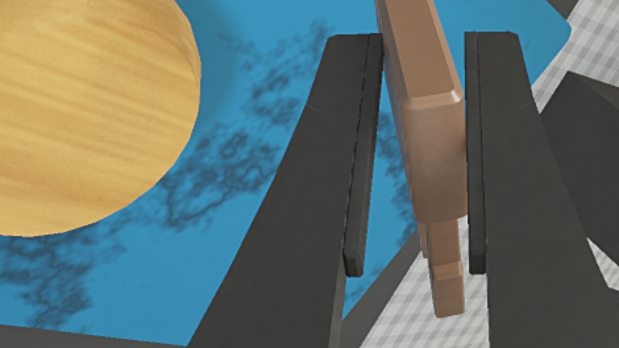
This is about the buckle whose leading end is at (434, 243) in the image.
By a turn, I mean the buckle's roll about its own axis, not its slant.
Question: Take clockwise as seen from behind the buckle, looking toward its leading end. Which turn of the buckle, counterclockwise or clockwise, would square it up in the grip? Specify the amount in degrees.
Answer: clockwise, 11°
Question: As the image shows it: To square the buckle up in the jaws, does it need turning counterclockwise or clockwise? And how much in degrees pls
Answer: clockwise, 11°
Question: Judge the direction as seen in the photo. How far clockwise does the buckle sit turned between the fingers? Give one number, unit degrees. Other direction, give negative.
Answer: -11
